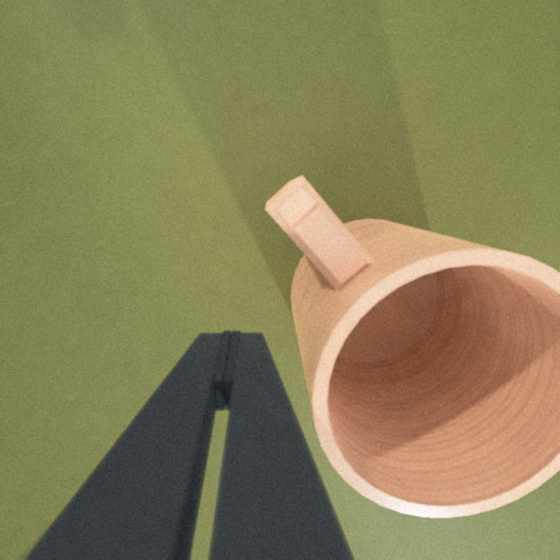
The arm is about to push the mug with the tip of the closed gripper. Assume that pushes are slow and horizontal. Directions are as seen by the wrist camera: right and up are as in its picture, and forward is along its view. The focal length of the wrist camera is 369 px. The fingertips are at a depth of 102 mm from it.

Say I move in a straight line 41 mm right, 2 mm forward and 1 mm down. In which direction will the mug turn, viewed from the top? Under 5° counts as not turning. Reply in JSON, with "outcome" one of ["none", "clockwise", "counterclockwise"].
{"outcome": "none"}

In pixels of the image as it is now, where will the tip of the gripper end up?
(379, 347)

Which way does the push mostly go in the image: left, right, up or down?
right
